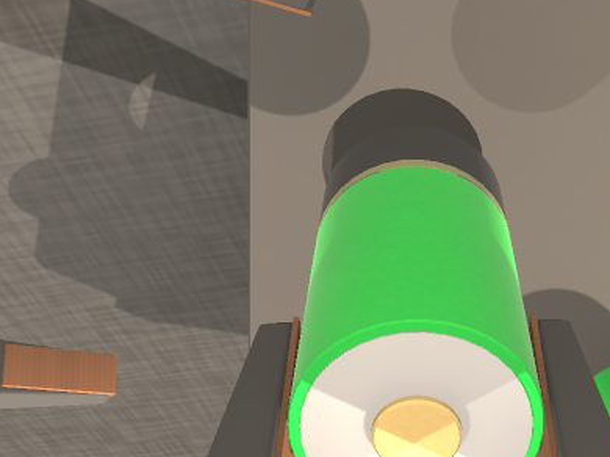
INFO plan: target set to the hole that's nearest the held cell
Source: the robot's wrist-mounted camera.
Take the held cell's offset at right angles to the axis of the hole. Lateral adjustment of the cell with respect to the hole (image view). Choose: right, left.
Left
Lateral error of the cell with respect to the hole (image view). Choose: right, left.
Right
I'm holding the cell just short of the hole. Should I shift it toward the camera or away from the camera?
I should shift it away from the camera.
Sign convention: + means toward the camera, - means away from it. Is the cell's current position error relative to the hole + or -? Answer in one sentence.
The error is +.
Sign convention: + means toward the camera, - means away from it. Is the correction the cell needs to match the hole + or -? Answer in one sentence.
The correction is -.
